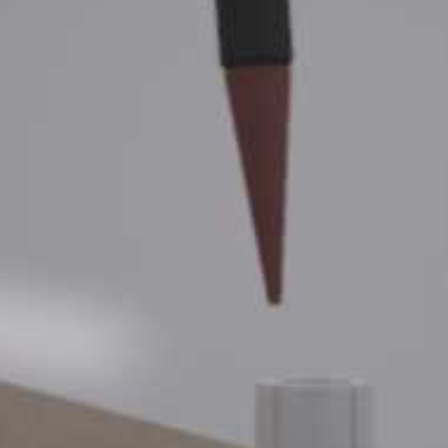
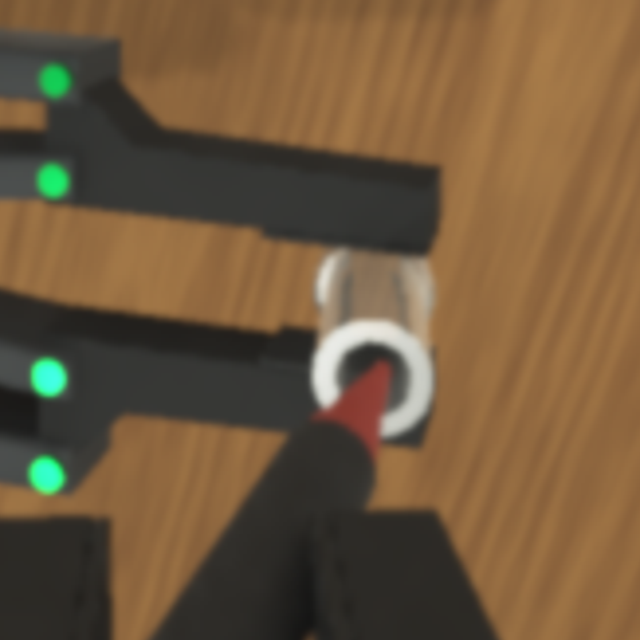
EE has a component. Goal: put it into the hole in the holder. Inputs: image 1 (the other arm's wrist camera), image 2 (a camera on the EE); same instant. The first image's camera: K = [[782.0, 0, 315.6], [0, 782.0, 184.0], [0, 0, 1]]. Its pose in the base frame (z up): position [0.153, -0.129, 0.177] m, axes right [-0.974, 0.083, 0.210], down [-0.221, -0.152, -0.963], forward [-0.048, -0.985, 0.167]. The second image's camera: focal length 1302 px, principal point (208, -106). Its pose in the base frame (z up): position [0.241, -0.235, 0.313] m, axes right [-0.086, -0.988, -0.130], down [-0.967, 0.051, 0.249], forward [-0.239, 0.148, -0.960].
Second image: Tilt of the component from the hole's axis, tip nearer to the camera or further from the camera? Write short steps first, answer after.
Tip at (383, 369)
50 mm back along its center line: (275, 561)
If it were straight, that would be at (386, 625)
The difference has a component of 49.7 px nearer to the camera
At about 12.35 px/mm, that's 49.7 / 12.35 = 4.0 mm
Its rear end leans asin(4.0 / 50) = 5° that way, so its tip points further from the camera
Answer: further
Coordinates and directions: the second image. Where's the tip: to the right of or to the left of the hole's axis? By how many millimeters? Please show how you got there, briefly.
Tip at (383, 369), hole at (373, 378)
Gap along the axis ≈ 9.5 mm
Pushed straight in, it lands at (383, 338)
Its miss has a component of 9.9 px to the right
Scale that way ≈ 8.15 px/mm
Offset = 9.9 / 8.15 = 1.2 mm
Answer: 1.2 mm right
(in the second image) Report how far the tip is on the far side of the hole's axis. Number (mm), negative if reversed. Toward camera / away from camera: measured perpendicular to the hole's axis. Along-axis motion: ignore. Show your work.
The second image: tip at (383, 369), hole at (373, 378)
The first image: tip at (274, 304), hole at (315, 381)
Let g be the gap along the axis, d the offset away from the second image's camera, and s the offset to the right in the second image
s ≈ 1.2 mm
In the second image it looks -1.1 mm out along the axis: 0.38 g + 0.92 d - 0.01 s = -1.1
In the first image it looks 9.5 mm out along the axis: 1.0 g + 0.08 s = 9.5
Solving: g = 9.4 mm, d = -5.1 mm
Answer: -5.1
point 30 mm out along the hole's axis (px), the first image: (315, 145)
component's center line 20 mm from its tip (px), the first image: (263, 148)
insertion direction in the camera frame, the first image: [0.00, 0.99, -0.17]
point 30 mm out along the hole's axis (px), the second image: (372, 499)
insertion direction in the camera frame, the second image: [0.13, -0.04, 0.99]
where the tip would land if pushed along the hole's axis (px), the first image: (274, 380)
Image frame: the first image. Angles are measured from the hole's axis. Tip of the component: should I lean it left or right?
Left.
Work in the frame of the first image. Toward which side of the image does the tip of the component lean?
Right
